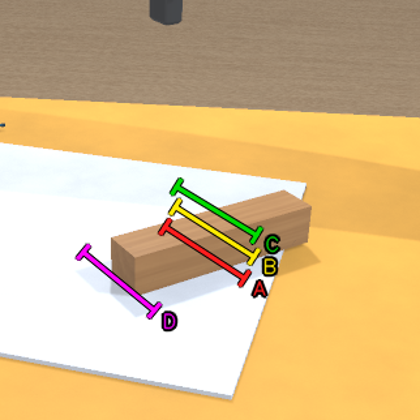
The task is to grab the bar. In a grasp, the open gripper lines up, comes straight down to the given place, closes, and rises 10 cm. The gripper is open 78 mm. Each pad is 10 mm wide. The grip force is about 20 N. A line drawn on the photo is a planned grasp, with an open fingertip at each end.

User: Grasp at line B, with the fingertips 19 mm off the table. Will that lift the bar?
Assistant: Yes
